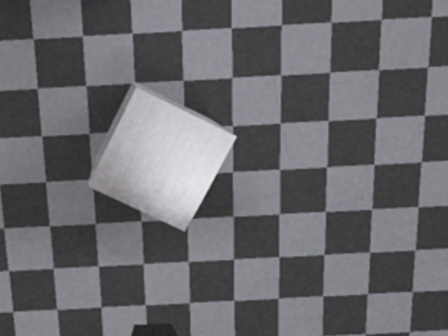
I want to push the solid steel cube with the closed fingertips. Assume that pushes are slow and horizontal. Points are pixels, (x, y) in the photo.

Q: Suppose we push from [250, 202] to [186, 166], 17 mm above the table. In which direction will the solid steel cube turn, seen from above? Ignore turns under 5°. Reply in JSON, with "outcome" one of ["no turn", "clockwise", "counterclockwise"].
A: {"outcome": "no turn"}
